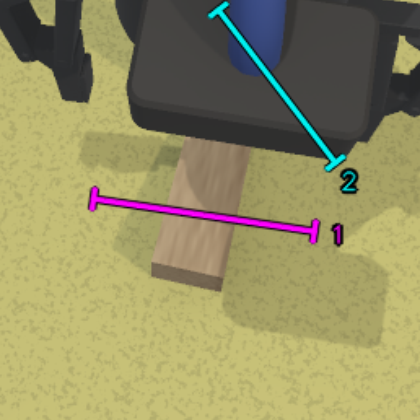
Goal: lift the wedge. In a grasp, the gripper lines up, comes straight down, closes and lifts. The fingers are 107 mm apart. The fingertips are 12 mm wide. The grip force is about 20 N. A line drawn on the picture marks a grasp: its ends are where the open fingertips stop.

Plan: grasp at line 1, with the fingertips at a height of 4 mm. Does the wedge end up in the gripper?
Yes.
